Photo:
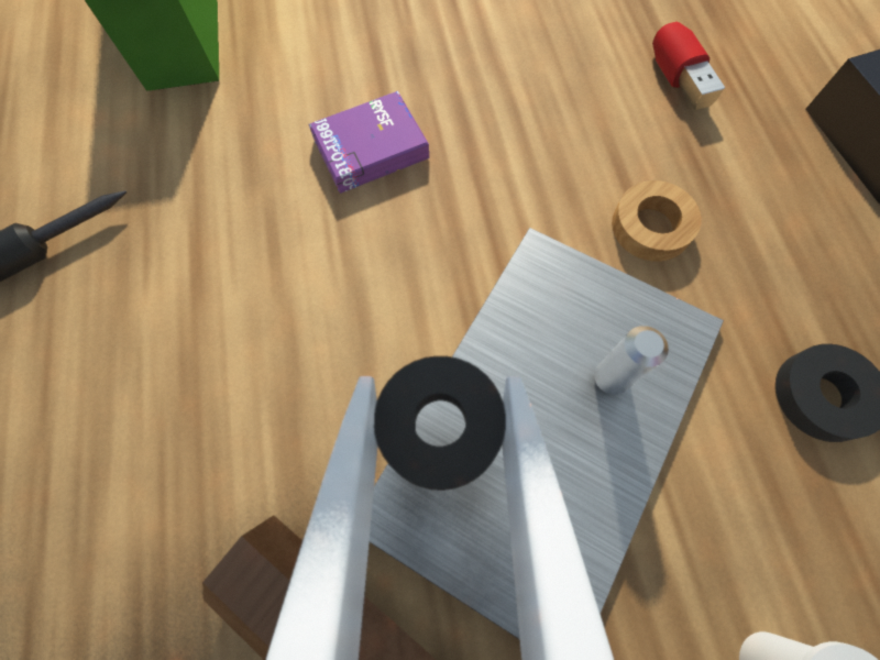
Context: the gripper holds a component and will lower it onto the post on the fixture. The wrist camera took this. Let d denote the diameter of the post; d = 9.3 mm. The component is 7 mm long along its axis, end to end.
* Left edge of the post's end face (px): [634, 343]
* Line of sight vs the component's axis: 10°
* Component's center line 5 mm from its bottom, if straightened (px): [440, 420]
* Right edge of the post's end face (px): [663, 343]
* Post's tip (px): [649, 343]
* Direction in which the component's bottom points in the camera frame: [0.02, 0.35, 0.94]
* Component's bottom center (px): [440, 425]
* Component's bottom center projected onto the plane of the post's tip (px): [440, 427]
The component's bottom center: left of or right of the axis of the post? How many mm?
Left, 44.1 mm
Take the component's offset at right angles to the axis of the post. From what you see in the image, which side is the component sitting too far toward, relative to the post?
The left
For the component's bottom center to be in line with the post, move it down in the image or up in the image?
Up
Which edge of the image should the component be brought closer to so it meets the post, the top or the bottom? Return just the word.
top
